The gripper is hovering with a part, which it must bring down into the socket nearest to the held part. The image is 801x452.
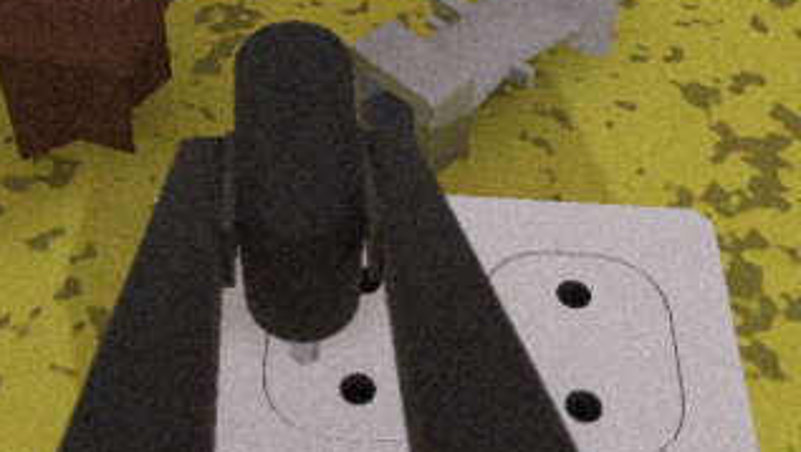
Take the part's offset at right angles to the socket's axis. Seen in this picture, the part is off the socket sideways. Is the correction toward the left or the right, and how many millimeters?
Toward the right, 8.5 mm
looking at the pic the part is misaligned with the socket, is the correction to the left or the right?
to the right
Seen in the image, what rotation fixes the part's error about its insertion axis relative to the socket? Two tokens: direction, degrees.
clockwise 7
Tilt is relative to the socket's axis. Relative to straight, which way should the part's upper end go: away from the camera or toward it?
Its upper end should go away from the camera.
